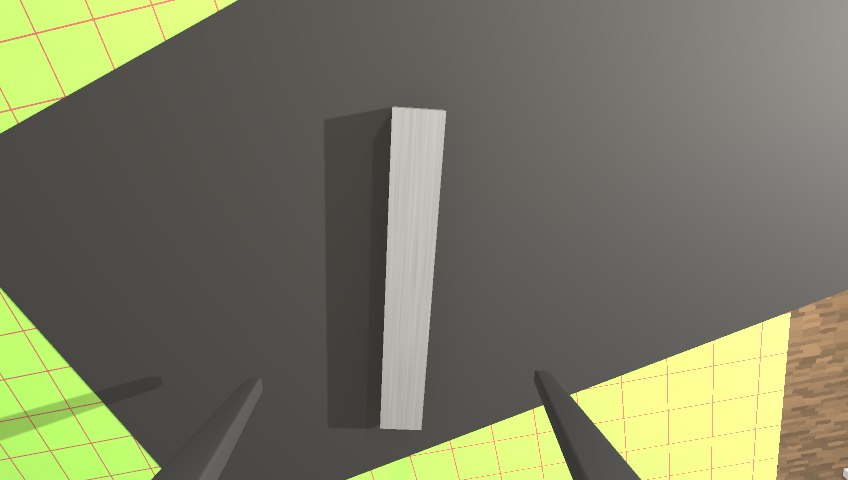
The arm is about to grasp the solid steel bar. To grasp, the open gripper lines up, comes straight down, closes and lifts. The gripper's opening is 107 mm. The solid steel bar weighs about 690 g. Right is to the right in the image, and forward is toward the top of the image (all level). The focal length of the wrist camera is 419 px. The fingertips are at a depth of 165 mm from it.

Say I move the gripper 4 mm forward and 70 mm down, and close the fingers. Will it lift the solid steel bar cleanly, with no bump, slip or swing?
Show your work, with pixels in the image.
Open fingertips: [305, 293] and [501, 288]
Their height above the table: 21 mm
Way in: clear.
Between the pads: nothing. They close 3 mm short of it.
Answer: No.
